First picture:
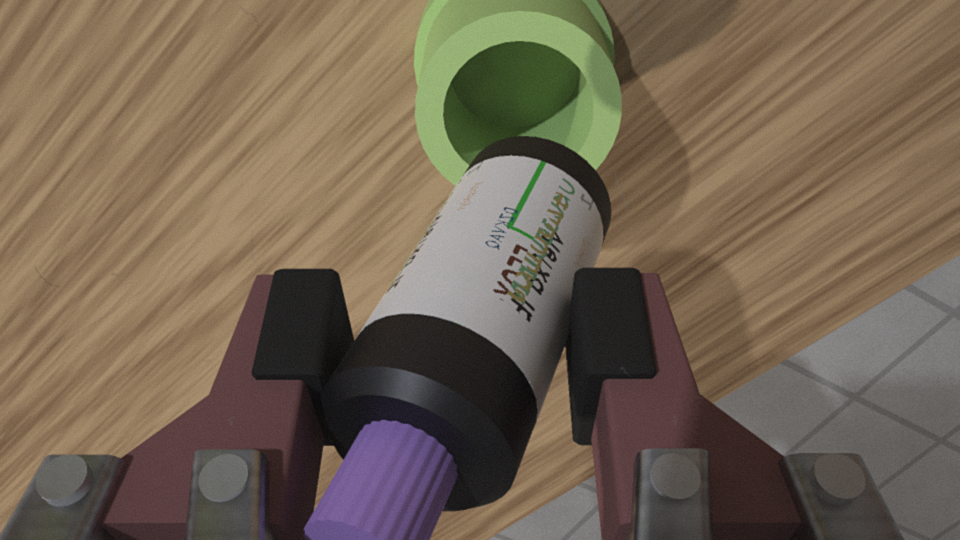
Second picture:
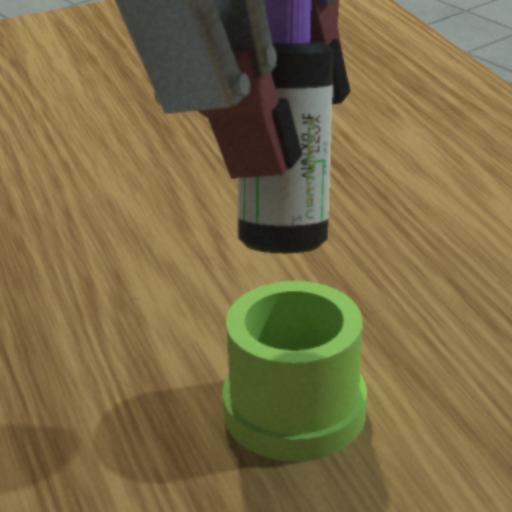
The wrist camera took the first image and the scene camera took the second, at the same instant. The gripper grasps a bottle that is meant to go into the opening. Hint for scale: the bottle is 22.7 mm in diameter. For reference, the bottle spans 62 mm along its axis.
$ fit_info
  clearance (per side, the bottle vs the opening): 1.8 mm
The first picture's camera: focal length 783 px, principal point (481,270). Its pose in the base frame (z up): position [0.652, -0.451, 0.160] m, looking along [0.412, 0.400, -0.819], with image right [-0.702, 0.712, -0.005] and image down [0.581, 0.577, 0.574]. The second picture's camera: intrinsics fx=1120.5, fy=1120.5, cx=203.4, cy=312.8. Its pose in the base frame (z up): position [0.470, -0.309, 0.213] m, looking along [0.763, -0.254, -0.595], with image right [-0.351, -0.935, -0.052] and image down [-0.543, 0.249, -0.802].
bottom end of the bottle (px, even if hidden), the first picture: (539,195)
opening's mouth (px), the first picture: (518,115)
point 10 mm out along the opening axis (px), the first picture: (520,140)
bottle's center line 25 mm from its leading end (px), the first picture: (485,303)
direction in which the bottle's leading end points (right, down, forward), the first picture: [0.33, -0.62, 0.71]
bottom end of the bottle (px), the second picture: (282,244)
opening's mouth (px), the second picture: (293,319)
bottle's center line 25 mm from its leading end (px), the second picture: (284,145)
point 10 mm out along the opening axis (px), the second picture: (293,289)
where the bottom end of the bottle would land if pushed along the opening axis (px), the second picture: (283,323)
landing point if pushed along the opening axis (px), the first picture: (531,126)

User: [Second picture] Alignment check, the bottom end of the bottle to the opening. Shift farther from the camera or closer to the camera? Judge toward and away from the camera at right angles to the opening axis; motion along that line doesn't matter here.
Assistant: farther

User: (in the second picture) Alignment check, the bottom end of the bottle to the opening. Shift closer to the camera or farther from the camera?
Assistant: farther

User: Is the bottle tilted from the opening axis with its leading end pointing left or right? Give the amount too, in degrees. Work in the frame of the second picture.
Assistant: 1.6 deg left

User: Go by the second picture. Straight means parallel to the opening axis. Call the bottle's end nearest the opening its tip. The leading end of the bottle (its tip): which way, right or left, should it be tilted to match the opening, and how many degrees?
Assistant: Right, 1.6°

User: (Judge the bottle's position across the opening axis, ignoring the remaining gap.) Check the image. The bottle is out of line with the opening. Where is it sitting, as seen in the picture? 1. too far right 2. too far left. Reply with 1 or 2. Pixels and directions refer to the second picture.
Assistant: 2

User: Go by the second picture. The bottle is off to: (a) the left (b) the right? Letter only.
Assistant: a

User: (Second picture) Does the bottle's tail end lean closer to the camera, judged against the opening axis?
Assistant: no

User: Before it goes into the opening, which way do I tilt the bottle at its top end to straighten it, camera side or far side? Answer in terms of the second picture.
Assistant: Camera side

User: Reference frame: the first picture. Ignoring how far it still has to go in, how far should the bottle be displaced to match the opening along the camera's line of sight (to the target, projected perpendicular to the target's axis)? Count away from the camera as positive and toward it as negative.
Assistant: -2.4 mm

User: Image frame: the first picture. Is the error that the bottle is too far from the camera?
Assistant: Yes

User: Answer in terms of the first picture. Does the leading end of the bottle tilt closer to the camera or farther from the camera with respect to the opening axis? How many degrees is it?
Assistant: 3.7 deg closer

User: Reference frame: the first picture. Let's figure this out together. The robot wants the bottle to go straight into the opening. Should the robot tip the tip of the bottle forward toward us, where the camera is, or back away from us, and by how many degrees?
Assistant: Back away from us, 3.7 degrees.
